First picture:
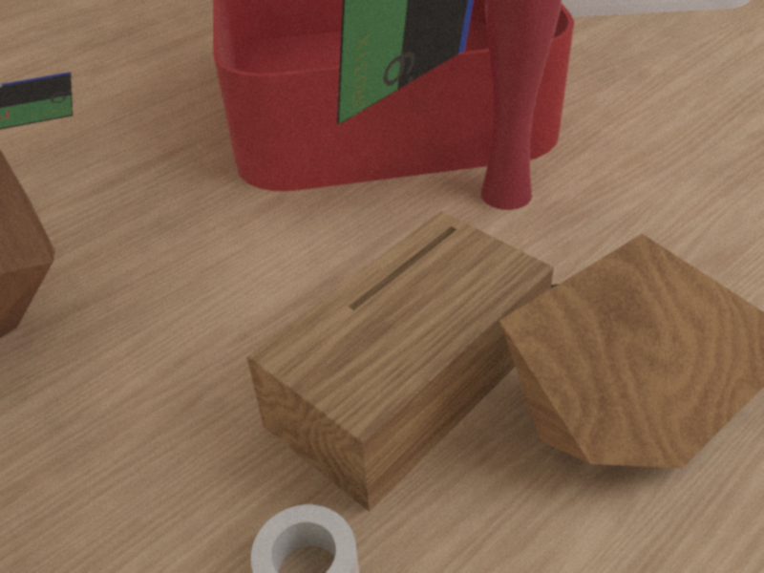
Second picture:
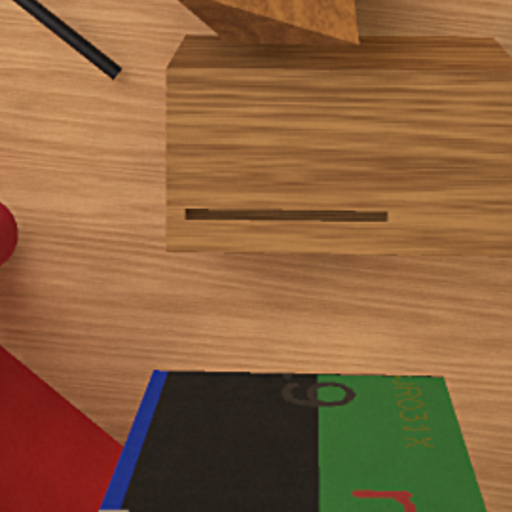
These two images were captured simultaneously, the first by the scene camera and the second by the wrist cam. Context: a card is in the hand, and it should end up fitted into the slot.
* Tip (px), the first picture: (404, 85)
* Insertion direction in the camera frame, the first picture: [0.04, 0.73, 0.68]
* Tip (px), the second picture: (297, 375)
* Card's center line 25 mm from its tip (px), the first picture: (414, 3)
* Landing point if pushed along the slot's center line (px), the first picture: (408, 278)
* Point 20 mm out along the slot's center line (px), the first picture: (404, 222)
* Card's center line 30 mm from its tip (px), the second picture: (294, 473)
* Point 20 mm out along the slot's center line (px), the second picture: (283, 252)

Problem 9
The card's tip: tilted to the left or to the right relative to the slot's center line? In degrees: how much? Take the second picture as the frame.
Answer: Right, 1°

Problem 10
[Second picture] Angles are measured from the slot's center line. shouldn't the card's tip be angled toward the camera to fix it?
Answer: yes
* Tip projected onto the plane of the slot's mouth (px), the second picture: (301, 196)
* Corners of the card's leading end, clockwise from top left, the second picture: (161, 369), (436, 375), (436, 380), (160, 375)
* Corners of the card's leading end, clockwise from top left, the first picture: (340, 121), (459, 51), (461, 52), (342, 123)
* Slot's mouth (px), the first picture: (405, 266)
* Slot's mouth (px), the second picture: (286, 215)

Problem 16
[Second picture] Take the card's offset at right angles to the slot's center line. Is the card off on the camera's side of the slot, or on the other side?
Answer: the camera's side

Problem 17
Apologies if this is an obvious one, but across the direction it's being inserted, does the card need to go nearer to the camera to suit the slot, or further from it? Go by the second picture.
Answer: further

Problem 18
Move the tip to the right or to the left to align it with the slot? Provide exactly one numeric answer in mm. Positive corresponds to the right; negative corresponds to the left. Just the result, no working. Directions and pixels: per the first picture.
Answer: -1.1

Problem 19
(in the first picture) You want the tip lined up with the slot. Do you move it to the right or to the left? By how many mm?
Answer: Left, 1.1 mm

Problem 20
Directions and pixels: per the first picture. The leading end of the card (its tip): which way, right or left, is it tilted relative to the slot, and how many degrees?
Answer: Left, 7°

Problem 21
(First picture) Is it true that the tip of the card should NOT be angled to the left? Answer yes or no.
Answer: yes
